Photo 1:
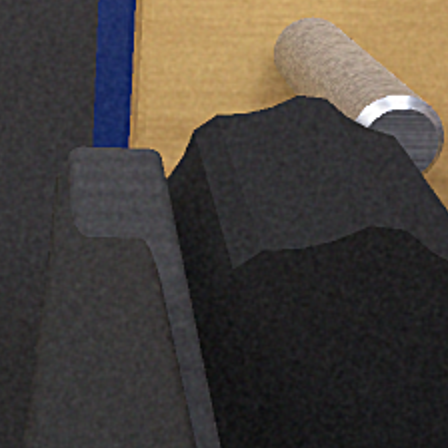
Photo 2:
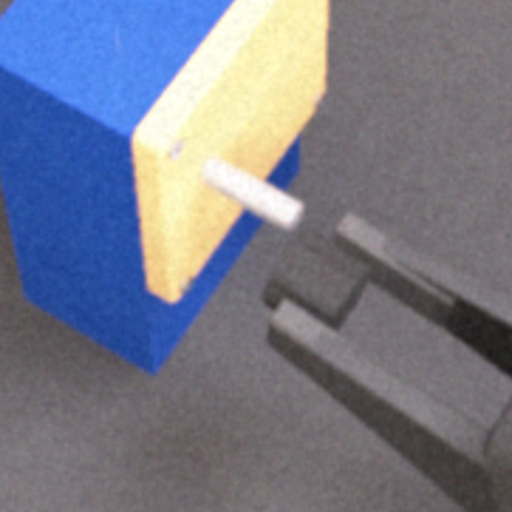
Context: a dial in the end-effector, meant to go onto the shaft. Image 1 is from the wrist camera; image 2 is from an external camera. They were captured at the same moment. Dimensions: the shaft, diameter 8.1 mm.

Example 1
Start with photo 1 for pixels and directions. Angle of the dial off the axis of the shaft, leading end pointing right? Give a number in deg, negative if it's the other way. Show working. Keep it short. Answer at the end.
Leading end at (283, 219)
10 mm back along its center line: (312, 293)
If it were straight, that would be at (318, 281)
The difference has a component of 4.5 px left
At about 13.83 px/mm, that's 4.5 / 13.83 = 0.3 mm
Its back end leans asin(0.3 / 10) = 2° that way, so its leading end points right
=> 2

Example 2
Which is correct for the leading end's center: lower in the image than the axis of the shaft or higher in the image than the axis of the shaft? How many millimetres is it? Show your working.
Leading end at (283, 219), shaft at (400, 144)
Gap along the axis ≈ 2.6 mm
Pushed straight on, it lands at (275, 205)
Its miss has a component of 59.1 px toward the bottom of the picture
Scale that way ≈ 11.17 px/mm
Offset = 59.1 / 11.17 = 5.3 mm
=> 5.3 mm lower

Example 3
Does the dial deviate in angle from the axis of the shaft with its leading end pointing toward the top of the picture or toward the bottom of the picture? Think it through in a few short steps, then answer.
Leading end at (283, 219)
10 mm back along its center line: (312, 293)
If it were straight, that would be at (318, 281)
The difference has a component of 12.3 px toward the bottom of the picture
At about 12.69 px/mm, that's 12.3 / 12.69 = 1.0 mm
Its back end leans asin(1.0 / 10) = 6° that way, so its leading end points toward the top of the picture
=> Up
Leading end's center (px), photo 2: (284, 264)
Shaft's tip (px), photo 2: (296, 218)
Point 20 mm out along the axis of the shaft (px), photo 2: (364, 256)
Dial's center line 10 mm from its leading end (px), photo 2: (317, 286)
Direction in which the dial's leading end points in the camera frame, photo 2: [-0.83, -0.49, 0.27]
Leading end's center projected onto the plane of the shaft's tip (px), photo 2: (275, 259)
